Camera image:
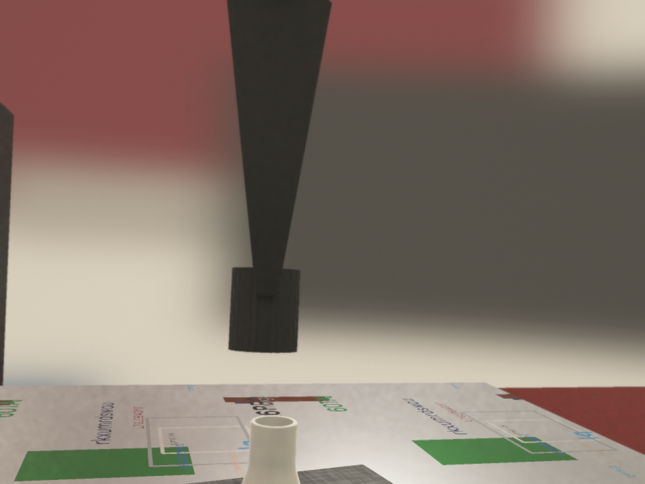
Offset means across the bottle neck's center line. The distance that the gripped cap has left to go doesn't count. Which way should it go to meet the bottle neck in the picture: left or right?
Right
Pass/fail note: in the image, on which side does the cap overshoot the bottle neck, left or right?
Left
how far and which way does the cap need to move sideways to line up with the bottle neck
5.0 mm right
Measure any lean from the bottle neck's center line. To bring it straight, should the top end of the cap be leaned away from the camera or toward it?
Lean it 6 degrees toward the camera.
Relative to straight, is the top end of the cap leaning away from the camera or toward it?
It leans 6 degrees away from the camera.
